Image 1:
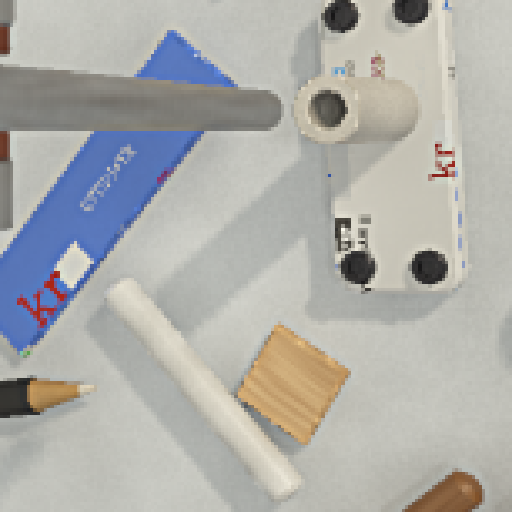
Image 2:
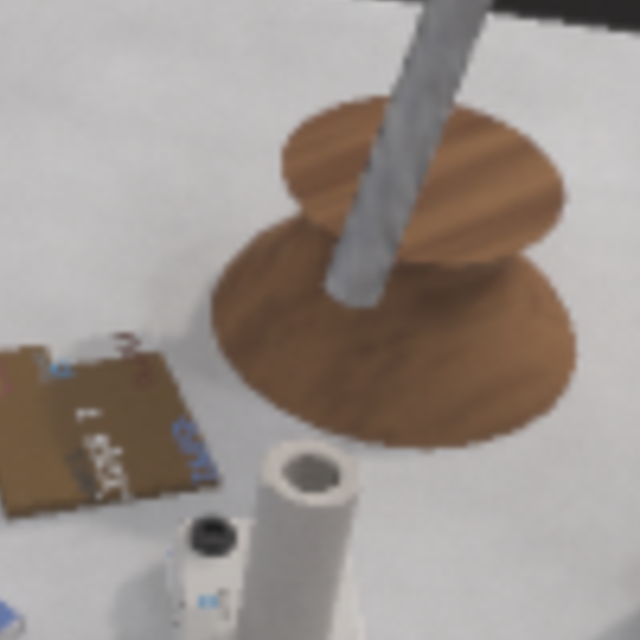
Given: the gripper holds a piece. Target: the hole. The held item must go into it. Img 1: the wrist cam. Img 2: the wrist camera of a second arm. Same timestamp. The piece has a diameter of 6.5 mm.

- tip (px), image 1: (262, 110)
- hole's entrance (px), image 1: (325, 109)
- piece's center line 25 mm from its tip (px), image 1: (215, 108)
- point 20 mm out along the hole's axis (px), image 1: (280, 109)
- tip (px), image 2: (352, 289)
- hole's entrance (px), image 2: (311, 471)
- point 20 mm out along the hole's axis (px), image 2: (333, 347)
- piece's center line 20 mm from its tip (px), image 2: (404, 147)
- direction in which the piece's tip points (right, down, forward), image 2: [-0.20, 0.74, 0.64]
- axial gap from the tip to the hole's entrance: 29.1 mm
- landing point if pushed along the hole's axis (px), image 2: (318, 473)
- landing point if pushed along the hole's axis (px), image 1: (331, 110)
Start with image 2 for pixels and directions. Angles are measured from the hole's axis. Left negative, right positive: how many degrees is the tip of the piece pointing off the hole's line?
-8°
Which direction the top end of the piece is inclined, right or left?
It is inclined to the right.
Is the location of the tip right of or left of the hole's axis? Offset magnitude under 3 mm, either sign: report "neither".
neither
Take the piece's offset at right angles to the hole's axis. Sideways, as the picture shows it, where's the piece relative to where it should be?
Too far right
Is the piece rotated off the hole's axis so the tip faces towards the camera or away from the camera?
towards
